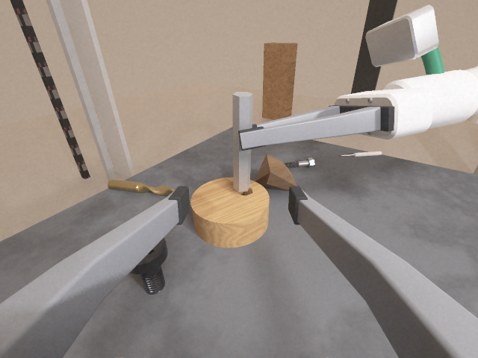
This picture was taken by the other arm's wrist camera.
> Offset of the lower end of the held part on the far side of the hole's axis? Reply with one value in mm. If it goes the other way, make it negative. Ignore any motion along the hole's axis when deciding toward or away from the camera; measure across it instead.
-2.3
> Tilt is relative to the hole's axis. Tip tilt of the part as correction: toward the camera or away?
As correction, the tip should be tilted 2° toward the camera.
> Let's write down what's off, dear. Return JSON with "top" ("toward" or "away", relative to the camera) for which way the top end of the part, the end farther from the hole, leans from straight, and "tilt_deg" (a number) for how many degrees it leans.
{"top": "toward", "tilt_deg": 2}
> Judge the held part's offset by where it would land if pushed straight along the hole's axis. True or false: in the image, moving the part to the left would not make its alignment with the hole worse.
False
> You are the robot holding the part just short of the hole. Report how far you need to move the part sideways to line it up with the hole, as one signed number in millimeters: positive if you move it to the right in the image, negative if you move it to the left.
+3.2 mm
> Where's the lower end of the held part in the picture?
(241, 187)
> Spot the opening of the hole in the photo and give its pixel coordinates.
(244, 191)
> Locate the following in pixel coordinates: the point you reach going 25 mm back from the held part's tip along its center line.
(242, 166)
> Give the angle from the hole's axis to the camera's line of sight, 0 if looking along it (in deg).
56
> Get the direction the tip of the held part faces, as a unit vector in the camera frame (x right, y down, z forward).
[-0.02, 0.84, 0.55]
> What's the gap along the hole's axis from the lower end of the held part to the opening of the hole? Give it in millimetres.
6.2 mm
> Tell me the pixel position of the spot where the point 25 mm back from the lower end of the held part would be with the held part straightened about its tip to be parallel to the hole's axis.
(241, 165)
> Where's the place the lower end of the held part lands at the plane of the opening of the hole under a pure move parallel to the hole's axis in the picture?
(241, 192)
